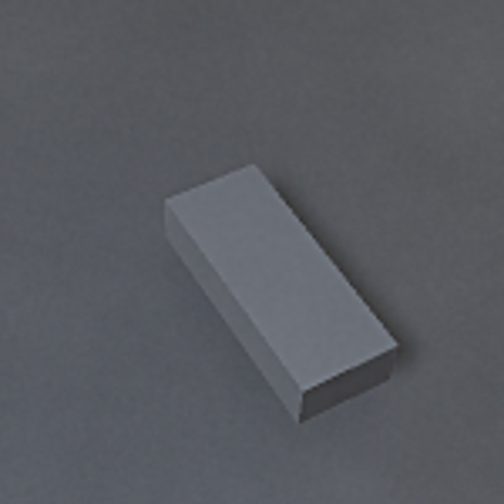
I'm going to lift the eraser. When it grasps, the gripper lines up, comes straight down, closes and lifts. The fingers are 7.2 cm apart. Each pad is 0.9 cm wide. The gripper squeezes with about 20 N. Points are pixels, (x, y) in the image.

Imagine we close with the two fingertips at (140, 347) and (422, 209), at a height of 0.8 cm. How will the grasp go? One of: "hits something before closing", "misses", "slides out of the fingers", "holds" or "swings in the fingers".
holds
